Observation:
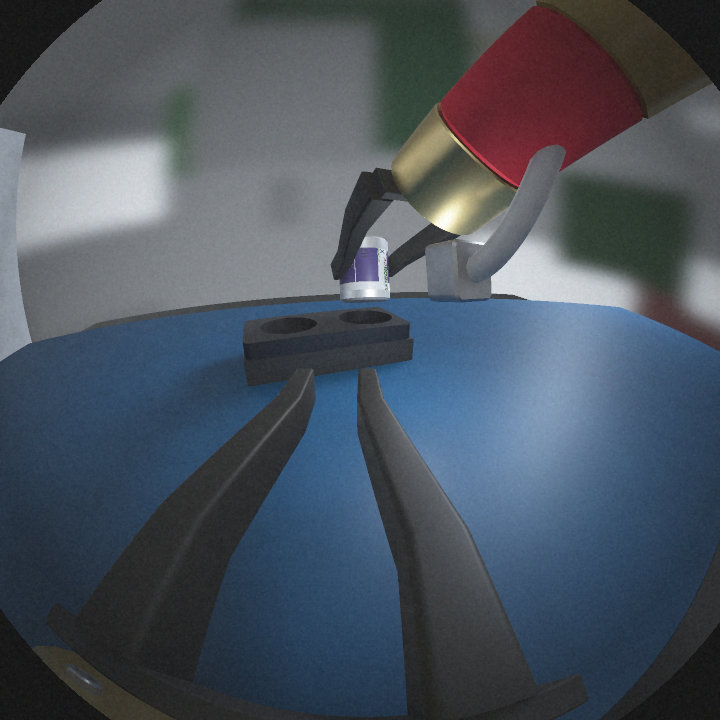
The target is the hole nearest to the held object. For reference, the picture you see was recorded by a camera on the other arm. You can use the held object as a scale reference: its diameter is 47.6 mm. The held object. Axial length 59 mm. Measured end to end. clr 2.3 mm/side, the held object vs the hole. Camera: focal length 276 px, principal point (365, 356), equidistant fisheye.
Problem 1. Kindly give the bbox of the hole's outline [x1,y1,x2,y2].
[338, 310, 391, 324]
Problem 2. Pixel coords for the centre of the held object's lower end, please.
(365, 301)
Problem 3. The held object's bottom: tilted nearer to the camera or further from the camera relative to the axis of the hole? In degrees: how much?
Nearer, 15.3°
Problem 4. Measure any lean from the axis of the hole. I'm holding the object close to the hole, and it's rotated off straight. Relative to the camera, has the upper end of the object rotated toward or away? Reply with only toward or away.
away
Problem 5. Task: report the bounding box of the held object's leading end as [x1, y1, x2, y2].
[342, 299, 388, 302]
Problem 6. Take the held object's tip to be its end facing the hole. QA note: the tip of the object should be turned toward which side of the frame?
Left
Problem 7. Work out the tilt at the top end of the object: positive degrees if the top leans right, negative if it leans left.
-2.7°
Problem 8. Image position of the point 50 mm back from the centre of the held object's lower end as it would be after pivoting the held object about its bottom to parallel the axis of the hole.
(365, 248)
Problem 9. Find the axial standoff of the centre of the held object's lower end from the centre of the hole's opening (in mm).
16 mm
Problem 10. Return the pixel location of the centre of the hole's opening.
(365, 316)
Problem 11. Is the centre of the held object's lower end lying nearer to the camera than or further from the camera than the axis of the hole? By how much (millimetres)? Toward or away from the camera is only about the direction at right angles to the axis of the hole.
Can't tell exactly from this view: probably between 8 mm nearer and 8 mm further. I'd look again from closer, or from another side.
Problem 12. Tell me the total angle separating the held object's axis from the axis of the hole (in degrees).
15.6°
